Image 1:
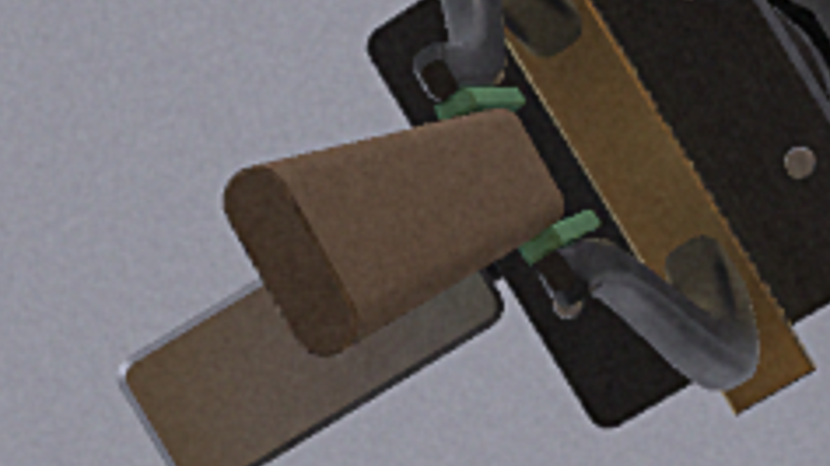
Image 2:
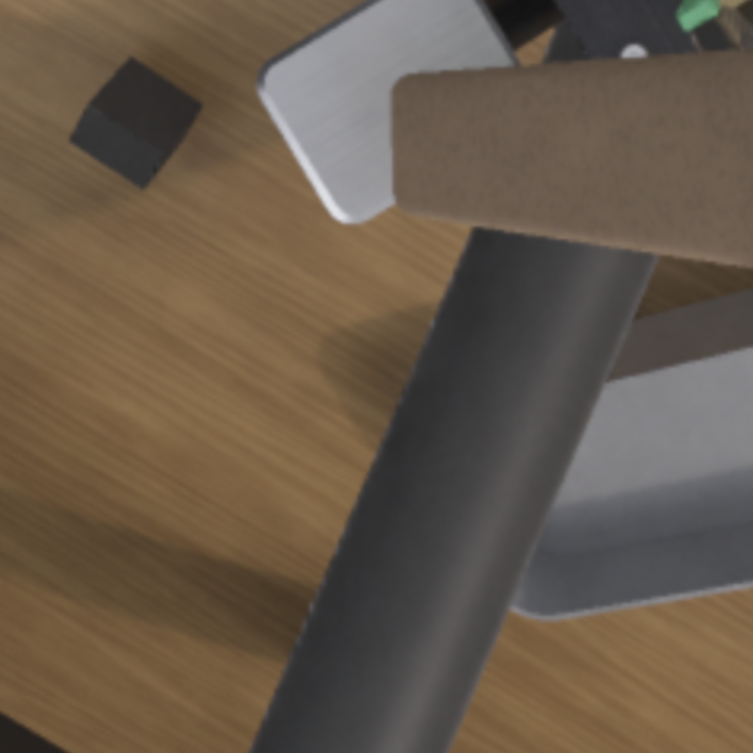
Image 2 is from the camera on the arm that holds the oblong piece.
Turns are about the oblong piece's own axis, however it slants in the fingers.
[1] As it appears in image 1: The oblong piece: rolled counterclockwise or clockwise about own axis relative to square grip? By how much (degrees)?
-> clockwise, 2°
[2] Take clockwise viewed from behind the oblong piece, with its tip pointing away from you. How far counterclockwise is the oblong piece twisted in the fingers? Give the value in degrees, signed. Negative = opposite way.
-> 2
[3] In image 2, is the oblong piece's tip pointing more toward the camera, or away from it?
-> away
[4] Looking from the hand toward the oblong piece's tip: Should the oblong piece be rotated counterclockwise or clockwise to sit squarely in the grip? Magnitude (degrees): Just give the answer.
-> clockwise, 2°
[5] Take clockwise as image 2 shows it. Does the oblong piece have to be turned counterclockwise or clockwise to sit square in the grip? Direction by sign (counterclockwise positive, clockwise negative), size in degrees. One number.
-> -2
